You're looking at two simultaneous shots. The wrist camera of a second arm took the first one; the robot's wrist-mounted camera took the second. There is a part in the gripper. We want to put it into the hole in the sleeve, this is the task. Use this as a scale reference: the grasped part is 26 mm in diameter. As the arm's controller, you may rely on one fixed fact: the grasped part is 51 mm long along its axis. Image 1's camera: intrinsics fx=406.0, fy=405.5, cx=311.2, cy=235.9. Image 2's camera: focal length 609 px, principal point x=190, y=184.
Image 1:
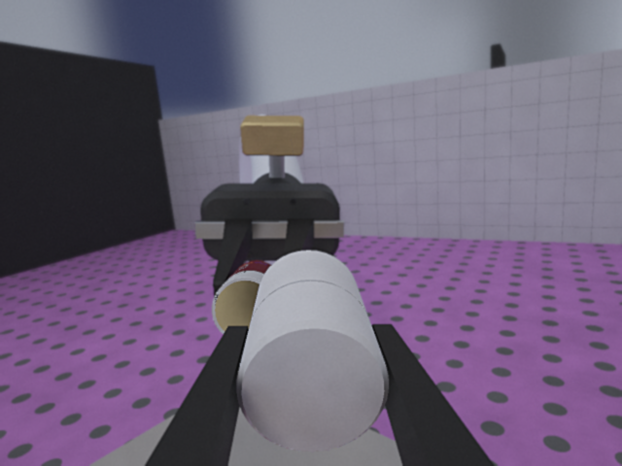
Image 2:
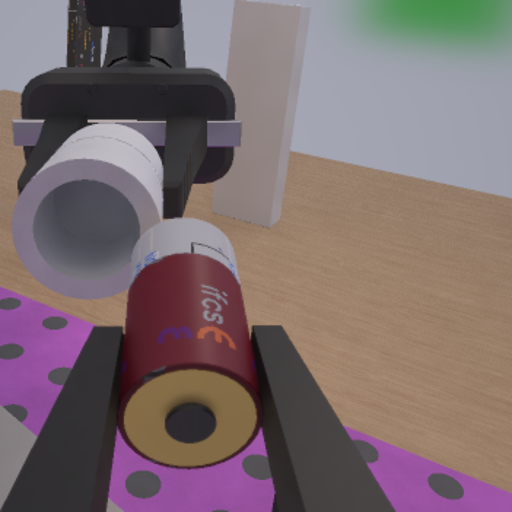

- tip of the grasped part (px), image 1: x=245, y=310
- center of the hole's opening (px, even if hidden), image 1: x=308, y=298
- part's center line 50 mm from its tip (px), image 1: x=257, y=285
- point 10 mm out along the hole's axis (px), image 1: x=307, y=287
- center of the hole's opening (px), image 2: x=86, y=231
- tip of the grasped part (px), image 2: x=183, y=262
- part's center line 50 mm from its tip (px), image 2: x=190, y=420
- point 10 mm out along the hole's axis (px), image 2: x=81, y=245
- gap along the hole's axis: 4.4 mm
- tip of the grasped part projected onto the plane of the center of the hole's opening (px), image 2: x=182, y=255
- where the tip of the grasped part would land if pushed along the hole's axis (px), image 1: x=243, y=315
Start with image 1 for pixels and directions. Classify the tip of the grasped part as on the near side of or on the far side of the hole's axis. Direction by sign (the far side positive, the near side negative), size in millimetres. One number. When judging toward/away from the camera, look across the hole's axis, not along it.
9.9
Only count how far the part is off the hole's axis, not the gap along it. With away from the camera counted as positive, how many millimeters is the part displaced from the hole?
9.9 mm
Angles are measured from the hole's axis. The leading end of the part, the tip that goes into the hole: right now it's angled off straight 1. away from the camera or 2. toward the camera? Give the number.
2
